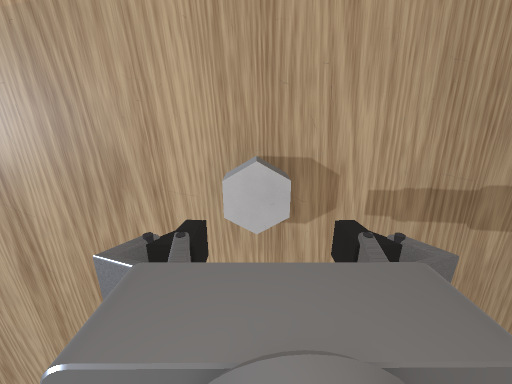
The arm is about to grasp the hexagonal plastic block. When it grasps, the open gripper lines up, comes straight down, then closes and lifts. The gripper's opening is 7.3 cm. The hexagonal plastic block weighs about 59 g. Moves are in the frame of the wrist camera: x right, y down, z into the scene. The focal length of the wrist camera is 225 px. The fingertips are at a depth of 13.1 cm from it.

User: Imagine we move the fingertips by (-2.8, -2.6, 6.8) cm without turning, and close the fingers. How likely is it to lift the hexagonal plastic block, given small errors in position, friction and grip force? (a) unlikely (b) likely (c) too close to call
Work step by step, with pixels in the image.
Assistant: Open fingertips: (192, 192) and (274, 192)
Their height above the table: 0.5 cm
Way in: a finger hits the hexagonal plastic block at (278, 187).
Answer: a

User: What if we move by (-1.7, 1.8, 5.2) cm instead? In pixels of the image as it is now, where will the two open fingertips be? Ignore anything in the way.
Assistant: (200, 246) and (290, 246)

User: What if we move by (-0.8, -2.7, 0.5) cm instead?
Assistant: (196, 191) and (317, 191)

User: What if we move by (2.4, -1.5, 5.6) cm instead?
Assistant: (250, 206) and (338, 206)

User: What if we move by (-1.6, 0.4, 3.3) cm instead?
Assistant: (195, 233) and (295, 233)

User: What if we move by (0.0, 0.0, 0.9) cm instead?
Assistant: (210, 234) and (327, 234)

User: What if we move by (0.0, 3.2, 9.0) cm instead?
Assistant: (227, 252) and (301, 252)

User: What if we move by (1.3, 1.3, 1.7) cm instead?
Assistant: (232, 252) and (343, 252)
